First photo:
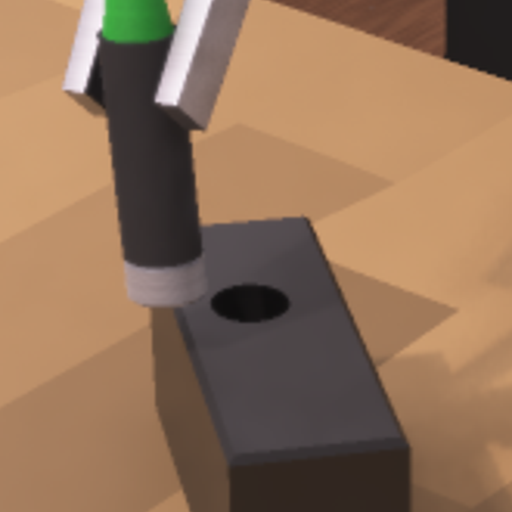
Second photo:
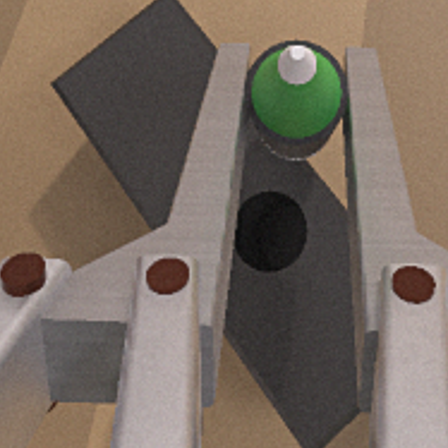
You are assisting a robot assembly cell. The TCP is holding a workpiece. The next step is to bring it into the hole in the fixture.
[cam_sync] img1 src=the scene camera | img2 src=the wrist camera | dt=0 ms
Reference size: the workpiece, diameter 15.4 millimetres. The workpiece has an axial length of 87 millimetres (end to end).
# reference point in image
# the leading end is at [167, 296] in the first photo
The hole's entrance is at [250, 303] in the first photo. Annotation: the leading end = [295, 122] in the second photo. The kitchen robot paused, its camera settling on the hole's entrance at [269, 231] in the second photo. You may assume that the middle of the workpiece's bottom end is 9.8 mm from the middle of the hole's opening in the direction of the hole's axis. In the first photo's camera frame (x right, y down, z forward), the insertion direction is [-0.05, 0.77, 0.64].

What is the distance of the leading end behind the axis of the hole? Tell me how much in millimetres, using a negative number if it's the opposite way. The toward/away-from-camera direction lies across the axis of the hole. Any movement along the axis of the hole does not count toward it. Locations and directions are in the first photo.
-14.5
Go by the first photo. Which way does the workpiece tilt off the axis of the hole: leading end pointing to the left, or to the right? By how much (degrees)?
right, 3 degrees
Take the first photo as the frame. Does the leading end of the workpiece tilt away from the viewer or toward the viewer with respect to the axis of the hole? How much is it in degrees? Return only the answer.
toward, 7 degrees
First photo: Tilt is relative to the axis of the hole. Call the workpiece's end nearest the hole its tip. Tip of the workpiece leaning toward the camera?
Yes
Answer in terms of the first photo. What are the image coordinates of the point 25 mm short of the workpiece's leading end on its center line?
[153, 171]
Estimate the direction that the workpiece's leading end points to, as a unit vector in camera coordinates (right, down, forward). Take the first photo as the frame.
[0.02, 0.84, 0.55]
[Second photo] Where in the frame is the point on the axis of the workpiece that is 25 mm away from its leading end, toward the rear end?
[295, 109]
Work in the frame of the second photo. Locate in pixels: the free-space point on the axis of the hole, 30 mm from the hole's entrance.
[246, 223]
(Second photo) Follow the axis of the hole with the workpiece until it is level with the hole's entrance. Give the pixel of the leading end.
[300, 129]
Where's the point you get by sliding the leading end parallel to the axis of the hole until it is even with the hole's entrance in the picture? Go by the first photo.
[170, 340]
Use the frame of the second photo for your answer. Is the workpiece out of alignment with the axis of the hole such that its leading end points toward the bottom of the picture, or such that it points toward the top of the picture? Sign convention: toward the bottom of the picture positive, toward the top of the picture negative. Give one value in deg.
-4
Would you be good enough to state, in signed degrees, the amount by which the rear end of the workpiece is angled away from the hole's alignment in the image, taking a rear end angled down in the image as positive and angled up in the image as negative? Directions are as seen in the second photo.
+4°
